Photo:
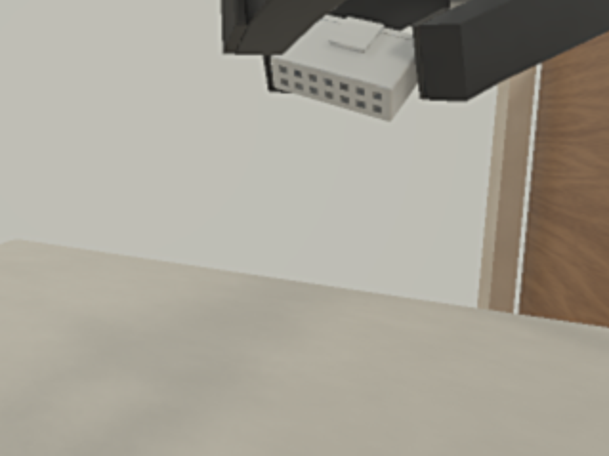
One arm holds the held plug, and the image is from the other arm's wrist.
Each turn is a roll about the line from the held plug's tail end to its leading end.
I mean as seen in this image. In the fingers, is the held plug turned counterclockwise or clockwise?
Clockwise
